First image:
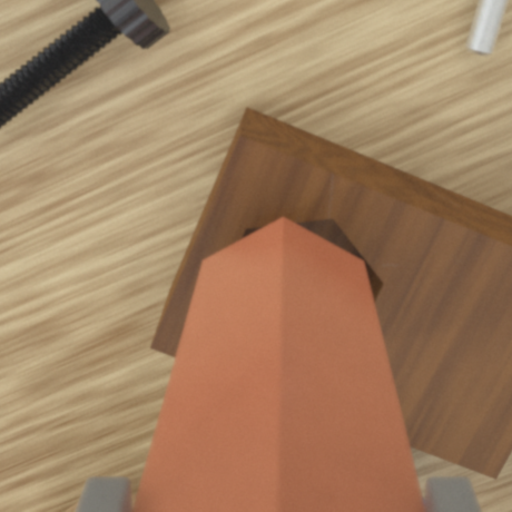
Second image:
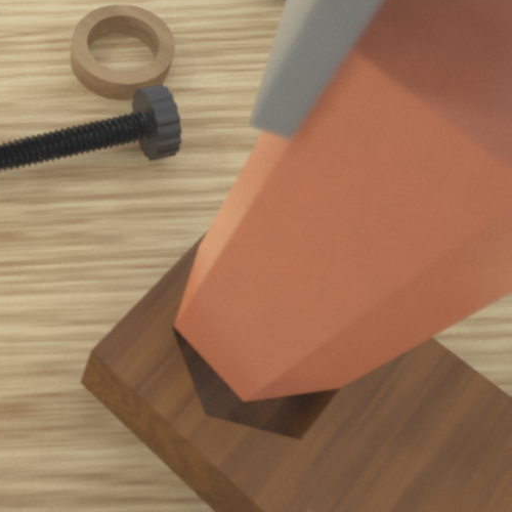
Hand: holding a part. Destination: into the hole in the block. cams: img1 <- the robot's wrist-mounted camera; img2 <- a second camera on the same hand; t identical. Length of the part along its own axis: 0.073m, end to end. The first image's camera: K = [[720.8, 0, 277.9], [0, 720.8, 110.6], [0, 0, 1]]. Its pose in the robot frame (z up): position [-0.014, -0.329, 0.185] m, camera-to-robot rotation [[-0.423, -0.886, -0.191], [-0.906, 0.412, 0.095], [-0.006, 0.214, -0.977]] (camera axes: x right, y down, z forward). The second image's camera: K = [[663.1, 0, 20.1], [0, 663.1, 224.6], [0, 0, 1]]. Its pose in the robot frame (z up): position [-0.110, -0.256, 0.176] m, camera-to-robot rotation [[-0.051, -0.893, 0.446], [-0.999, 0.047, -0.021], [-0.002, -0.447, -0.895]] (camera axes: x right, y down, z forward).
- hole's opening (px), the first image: [298, 293]
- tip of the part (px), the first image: [283, 303]
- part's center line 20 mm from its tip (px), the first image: [282, 362]
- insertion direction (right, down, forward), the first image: [0.01, -0.21, 0.98]
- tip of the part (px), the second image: [266, 313]
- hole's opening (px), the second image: [260, 350]
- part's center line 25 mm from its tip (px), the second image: [320, 257]
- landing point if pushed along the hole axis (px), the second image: [248, 330]
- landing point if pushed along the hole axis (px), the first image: [283, 279]

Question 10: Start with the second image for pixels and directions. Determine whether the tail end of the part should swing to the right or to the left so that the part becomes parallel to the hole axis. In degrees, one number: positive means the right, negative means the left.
0

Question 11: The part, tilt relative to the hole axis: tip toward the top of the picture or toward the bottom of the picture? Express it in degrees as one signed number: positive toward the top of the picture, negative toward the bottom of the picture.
0

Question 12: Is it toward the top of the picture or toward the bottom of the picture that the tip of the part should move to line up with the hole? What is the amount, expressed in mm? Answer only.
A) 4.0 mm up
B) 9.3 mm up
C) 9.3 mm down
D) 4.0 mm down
D

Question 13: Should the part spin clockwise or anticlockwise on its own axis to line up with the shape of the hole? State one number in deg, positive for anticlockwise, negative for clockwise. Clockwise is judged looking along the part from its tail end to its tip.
-23

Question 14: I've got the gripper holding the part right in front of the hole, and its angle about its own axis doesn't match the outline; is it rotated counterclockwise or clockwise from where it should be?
It's rotated 23° counterclockwise from where it should be.
